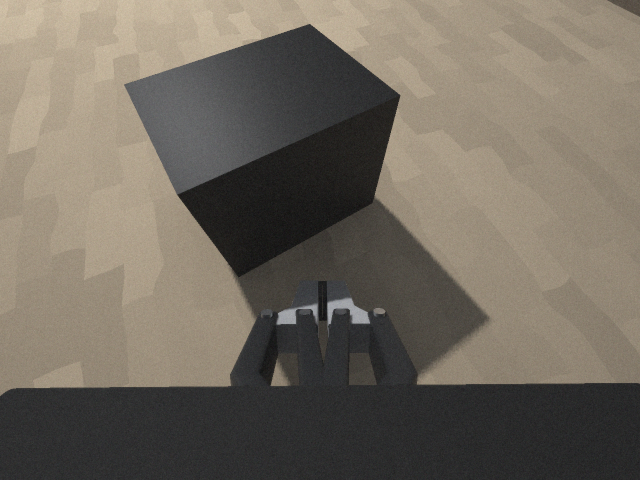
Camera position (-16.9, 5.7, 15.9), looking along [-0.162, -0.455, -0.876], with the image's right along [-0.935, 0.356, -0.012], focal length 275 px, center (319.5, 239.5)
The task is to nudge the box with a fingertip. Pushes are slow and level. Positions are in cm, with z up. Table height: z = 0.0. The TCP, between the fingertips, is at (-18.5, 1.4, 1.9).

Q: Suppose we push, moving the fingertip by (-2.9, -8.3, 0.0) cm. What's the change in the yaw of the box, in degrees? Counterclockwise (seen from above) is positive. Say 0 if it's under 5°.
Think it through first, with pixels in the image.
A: The push goes from (322, 292) to (318, 167).
In the image, it goes mostly up.
The center of mass is at (272, 155). Projected to the push's height, it's at (278, 180).
The push's line passes right of the center of mass.
Pushing up, right of the center of mass, turns it counterclockwise.
Answer: 26

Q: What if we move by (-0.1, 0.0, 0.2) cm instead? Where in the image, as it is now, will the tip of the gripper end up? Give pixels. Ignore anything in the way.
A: (323, 290)

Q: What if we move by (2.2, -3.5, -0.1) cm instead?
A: (264, 251)

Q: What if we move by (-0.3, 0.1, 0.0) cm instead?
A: (329, 292)

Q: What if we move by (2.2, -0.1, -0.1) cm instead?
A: (281, 304)

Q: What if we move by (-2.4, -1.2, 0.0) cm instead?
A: (354, 258)

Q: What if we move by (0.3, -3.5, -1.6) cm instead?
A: (298, 251)

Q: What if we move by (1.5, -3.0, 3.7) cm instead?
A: (266, 218)
